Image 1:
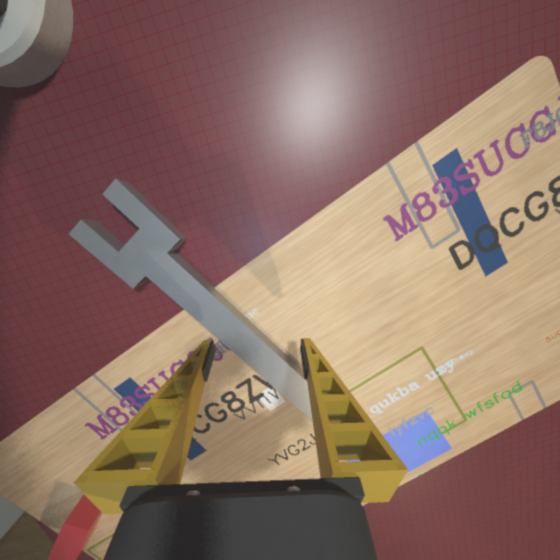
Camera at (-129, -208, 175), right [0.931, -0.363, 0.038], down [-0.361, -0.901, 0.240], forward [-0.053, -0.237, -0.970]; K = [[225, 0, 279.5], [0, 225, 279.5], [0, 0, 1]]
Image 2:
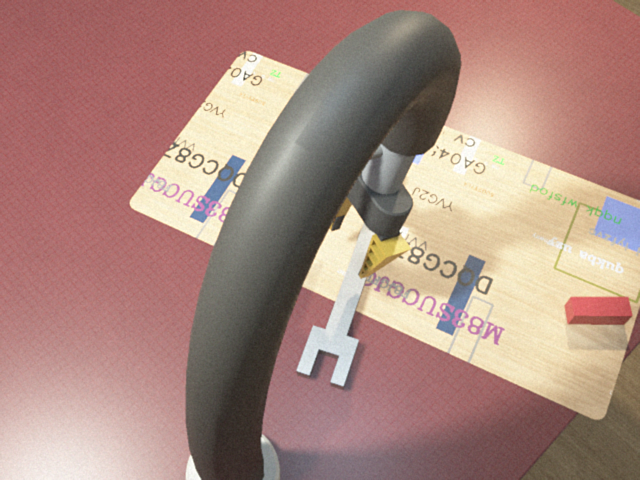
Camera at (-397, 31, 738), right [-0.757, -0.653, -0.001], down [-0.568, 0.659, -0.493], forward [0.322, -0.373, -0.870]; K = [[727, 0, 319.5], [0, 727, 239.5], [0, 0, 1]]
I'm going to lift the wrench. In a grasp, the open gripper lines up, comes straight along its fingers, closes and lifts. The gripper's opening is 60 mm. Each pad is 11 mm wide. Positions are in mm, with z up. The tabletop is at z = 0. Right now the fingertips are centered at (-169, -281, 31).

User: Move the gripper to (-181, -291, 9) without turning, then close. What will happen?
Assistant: It slips out of the fingers as they lift.
